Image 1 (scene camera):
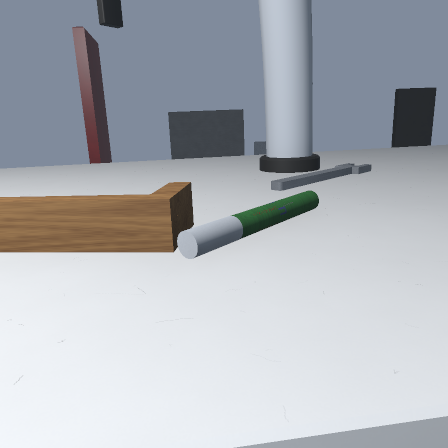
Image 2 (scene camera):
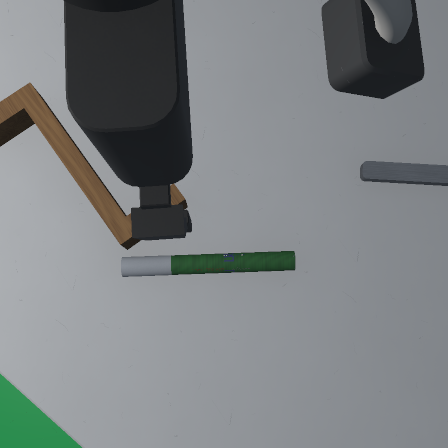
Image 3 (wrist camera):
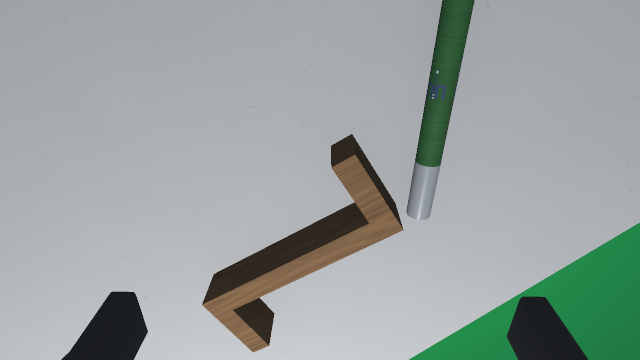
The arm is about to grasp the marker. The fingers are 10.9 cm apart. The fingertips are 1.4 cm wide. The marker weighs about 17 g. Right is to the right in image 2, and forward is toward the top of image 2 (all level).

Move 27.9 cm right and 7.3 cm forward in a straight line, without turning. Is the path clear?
Yes
